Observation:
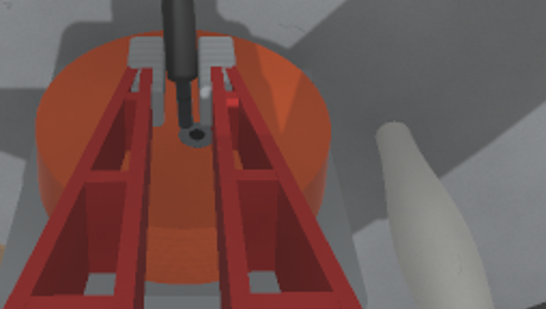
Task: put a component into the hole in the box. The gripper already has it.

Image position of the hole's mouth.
(197, 134)
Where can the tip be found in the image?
(186, 125)
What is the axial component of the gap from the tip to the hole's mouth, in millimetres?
3.1
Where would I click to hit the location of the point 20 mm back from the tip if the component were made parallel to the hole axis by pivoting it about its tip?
(188, 52)
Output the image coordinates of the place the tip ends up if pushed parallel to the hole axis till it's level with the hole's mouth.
(185, 136)
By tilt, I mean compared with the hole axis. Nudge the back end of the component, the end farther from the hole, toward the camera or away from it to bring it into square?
Toward the camera
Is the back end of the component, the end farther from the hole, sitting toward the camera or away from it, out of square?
Away from it
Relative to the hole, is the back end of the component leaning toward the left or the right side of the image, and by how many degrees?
Toward the left side, 5 degrees
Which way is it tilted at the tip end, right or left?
right
